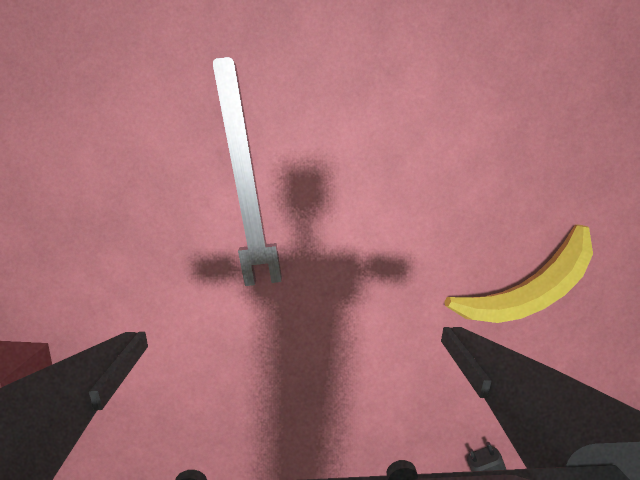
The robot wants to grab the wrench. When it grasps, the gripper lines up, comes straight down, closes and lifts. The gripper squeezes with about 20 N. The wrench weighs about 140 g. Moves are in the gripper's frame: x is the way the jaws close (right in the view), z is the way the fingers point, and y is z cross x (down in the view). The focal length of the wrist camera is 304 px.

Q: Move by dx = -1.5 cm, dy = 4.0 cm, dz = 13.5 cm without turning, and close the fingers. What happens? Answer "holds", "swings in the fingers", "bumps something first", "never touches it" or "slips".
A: holds
